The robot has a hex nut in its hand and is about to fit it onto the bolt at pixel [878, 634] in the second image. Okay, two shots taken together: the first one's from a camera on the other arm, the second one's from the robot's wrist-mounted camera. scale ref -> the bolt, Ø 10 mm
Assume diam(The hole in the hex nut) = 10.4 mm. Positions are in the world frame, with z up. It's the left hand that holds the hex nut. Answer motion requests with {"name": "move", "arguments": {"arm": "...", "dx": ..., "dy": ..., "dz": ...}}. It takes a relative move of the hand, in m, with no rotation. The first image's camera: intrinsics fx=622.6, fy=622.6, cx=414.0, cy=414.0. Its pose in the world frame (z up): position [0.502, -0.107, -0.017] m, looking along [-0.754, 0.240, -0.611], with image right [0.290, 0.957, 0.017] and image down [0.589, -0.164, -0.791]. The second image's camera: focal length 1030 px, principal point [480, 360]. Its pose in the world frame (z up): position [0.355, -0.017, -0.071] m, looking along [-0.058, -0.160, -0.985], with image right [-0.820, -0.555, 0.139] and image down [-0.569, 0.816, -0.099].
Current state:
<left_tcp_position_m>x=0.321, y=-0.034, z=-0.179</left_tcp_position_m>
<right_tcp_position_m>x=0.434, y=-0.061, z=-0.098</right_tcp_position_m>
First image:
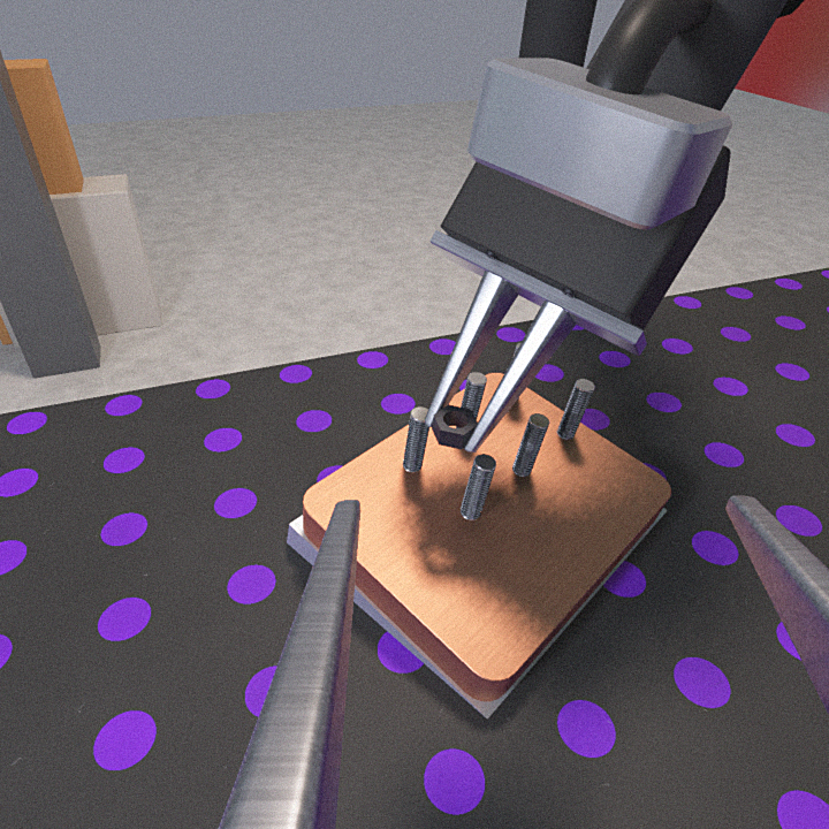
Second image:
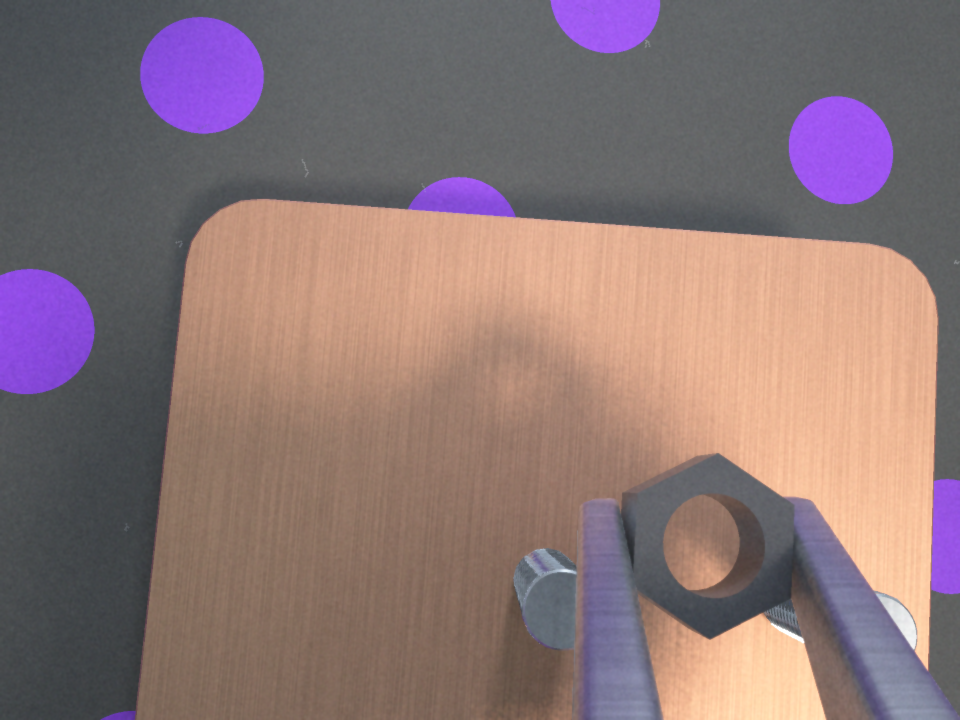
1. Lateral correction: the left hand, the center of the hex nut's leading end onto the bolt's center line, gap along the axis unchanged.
{"name": "move", "arguments": {"arm": "left", "dx": -0.027, "dy": -0.004, "dz": 0.004}}
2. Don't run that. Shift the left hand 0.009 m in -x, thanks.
{"name": "move", "arguments": {"arm": "left", "dx": -0.009, "dy": 0.000, "dz": 0.000}}
